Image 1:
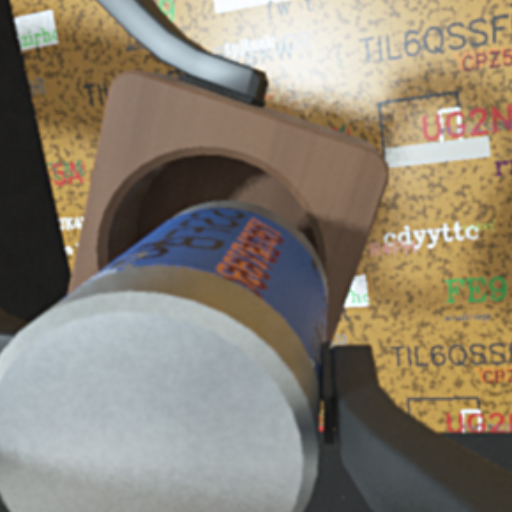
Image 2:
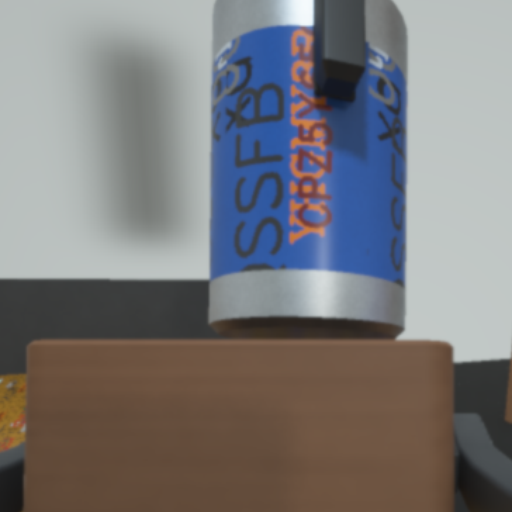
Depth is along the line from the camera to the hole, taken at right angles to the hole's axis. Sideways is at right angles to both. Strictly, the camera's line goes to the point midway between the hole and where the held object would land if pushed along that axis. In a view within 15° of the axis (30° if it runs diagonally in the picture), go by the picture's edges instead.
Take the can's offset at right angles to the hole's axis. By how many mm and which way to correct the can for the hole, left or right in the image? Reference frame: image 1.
8.1 mm left
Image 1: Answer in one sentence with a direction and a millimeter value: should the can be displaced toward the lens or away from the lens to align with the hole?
It should be displaced 2.6 mm toward the lens.
